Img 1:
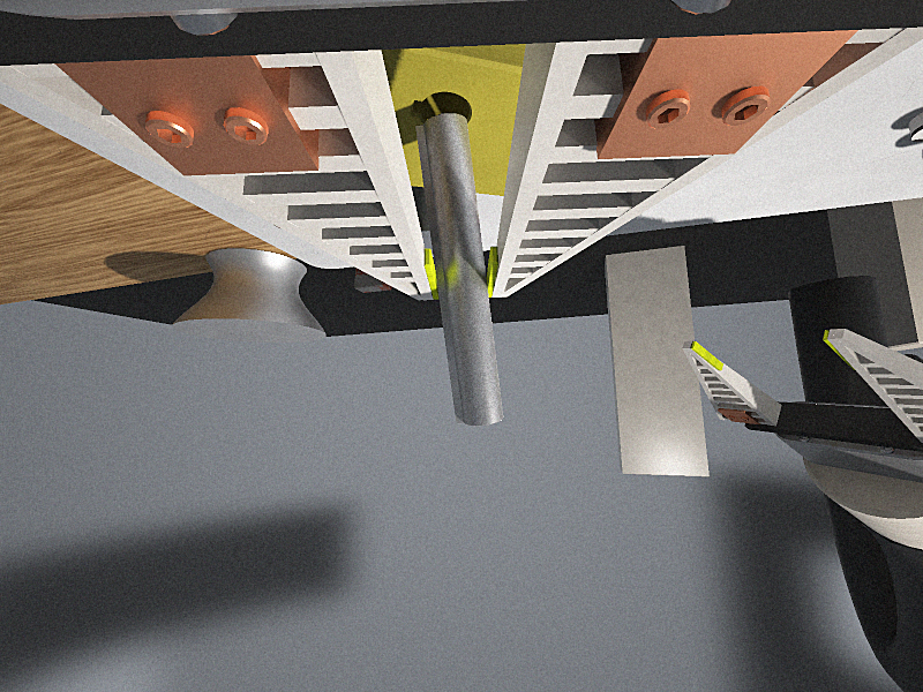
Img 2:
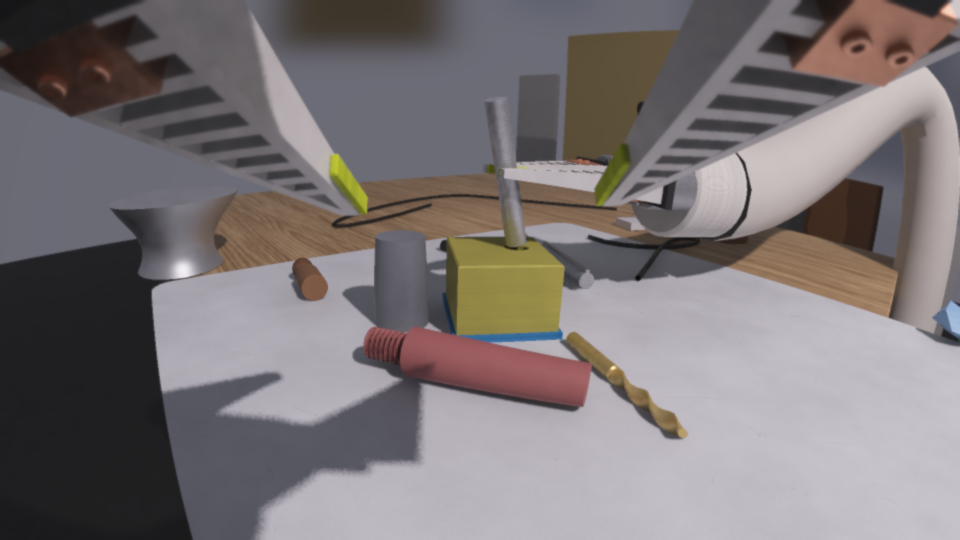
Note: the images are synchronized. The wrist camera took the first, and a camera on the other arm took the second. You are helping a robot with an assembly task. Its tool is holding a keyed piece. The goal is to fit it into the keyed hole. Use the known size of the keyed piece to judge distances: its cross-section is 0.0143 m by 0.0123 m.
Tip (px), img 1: [445, 123]
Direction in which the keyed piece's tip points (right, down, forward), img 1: [-0.13, -0.99, -0.11]
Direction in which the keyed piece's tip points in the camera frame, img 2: [0.15, 0.87, 0.48]
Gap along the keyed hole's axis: 2.8 mm
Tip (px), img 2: [515, 242]
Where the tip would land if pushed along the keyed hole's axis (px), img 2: [515, 247]
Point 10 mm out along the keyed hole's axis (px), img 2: [517, 230]
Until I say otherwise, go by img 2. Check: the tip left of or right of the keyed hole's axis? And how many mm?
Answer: Left, 0.5 mm
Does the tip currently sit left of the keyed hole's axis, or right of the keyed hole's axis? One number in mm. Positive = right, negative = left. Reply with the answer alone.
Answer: -0.5
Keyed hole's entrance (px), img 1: [445, 113]
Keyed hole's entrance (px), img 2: [516, 247]
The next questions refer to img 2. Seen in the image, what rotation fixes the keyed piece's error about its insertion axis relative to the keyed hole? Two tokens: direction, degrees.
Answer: clockwise 14
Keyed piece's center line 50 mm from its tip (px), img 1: [468, 304]
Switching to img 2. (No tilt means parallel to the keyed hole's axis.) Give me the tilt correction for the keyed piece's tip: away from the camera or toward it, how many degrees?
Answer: Toward the camera, 12°
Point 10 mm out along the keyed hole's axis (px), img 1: [445, 146]
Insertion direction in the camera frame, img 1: [-0.02, -0.99, 0.14]
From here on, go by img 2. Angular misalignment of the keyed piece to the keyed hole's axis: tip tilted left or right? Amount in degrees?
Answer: Right, 10°
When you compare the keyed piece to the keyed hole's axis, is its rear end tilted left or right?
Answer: Left
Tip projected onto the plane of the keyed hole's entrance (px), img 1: [444, 114]
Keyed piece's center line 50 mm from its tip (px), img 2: [504, 161]
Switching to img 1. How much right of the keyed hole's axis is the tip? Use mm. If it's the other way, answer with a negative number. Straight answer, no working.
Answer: -0.1
